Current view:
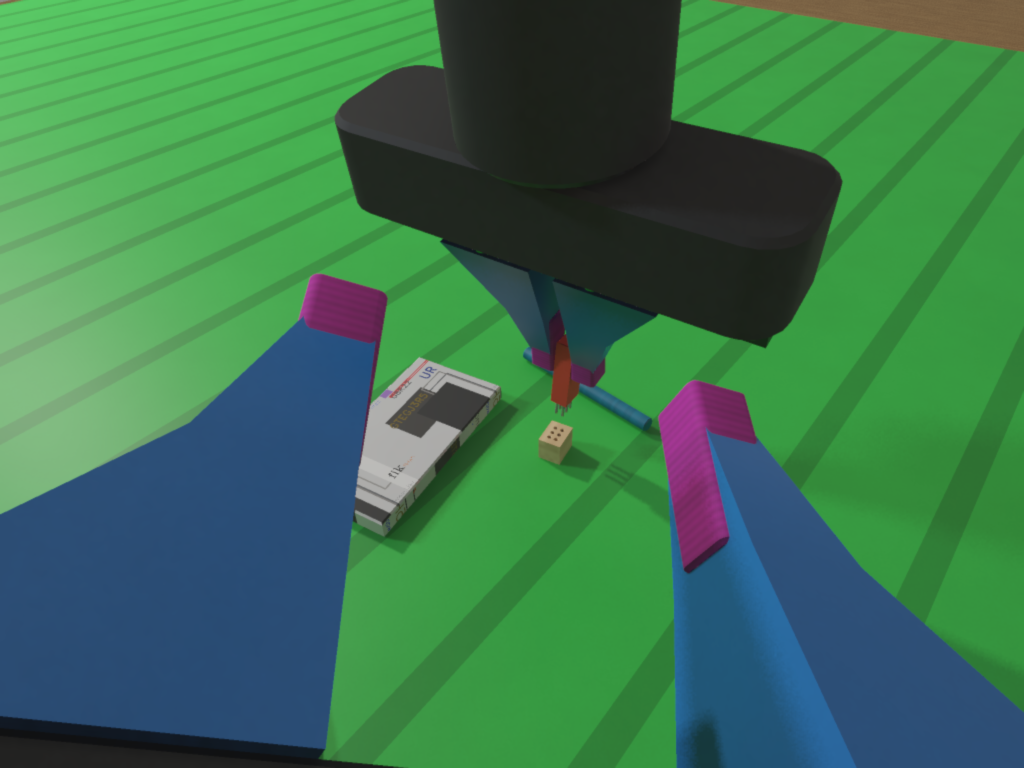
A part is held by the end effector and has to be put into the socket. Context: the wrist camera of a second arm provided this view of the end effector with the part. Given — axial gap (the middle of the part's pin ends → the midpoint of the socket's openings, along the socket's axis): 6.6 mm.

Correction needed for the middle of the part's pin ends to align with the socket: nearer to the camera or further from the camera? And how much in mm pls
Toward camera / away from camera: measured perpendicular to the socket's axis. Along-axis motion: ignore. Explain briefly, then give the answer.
Tip at (563, 410), socket at (555, 433)
Gap along the axis ≈ 6.6 mm
Pushed straight in, it lands at (562, 423)
Its miss has a component of 10.2 px further from the camera
Scale that way ≈ 1.99 px/mm
Offset = 10.2 / 1.99 = 5.1 mm
So: 5.1 mm nearer

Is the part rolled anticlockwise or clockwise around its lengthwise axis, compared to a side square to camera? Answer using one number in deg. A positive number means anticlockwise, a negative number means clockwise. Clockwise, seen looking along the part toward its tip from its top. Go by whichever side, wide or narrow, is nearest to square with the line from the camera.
-26

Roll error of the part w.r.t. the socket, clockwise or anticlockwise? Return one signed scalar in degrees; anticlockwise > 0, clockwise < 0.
-5

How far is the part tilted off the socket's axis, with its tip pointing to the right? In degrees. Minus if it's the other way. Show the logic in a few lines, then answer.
Tip at (563, 410)
20 mm back along its center line: (568, 365)
If it were straight, that would be at (564, 365)
The difference has a component of 3.4 px to the right
At about 3.03 px/mm, that's 3.4 / 3.03 = 1.1 mm
Its top leans asin(1.1 / 20) = 3° that way, so its tip points to the left
So: -3

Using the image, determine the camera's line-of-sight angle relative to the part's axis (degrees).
47

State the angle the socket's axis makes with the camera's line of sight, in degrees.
45

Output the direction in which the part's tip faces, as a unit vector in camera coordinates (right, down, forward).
[-0.04, 0.76, 0.65]
